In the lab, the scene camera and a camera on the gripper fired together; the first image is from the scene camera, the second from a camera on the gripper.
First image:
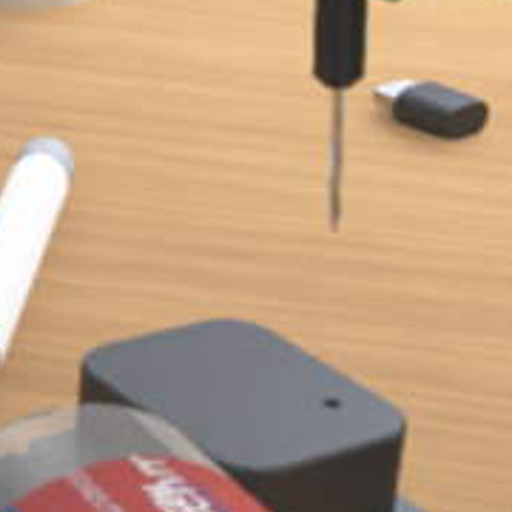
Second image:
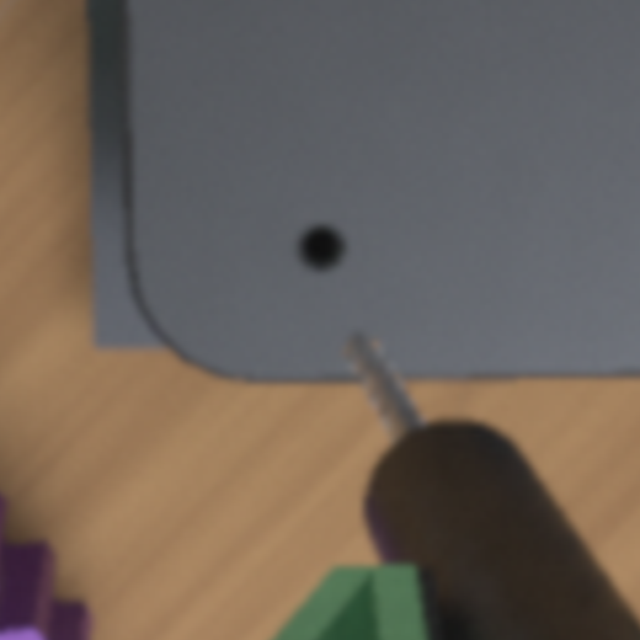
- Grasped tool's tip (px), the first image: [333, 232]
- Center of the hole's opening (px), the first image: [331, 403]
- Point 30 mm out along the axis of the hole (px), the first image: [353, 241]
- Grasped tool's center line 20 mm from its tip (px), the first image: [337, 113]
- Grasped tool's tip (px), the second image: [353, 335]
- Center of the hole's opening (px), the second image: [321, 247]
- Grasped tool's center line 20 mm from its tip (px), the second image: [423, 456]
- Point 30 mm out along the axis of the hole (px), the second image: [346, 394]
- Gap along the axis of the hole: 32 mm
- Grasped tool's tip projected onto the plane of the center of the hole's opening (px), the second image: [324, 188]
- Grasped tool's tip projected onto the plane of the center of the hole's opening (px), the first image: [311, 407]

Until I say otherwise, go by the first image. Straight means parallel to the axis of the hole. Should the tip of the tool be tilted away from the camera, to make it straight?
Yes

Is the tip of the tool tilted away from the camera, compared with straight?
No

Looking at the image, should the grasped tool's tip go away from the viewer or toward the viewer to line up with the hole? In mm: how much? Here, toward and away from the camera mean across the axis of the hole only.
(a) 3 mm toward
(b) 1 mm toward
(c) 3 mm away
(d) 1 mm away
c

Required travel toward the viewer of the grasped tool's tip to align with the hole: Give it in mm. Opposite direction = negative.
-3

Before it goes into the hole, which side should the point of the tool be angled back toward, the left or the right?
It should be angled back toward the left.

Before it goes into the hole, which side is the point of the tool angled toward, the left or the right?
It's angled toward the right.

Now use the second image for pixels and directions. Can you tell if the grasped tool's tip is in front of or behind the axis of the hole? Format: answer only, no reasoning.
In front
